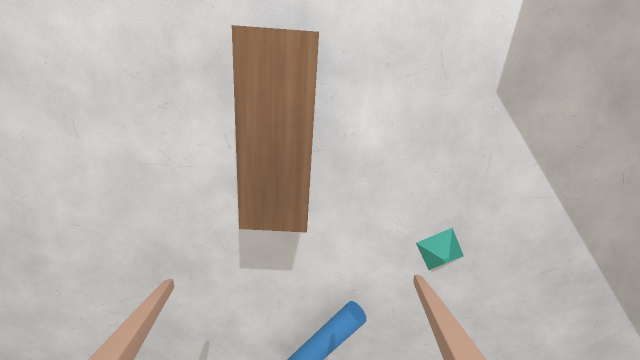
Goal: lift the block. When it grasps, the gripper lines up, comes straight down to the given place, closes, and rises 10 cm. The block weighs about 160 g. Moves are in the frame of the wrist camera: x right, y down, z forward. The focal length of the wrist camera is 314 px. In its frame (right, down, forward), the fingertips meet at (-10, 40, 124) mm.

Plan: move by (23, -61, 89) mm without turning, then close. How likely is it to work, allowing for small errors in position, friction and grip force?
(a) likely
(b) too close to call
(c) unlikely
c

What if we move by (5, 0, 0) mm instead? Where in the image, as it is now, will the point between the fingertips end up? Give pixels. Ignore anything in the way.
(307, 280)

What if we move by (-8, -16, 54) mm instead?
(288, 222)

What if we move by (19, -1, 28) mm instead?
(338, 259)
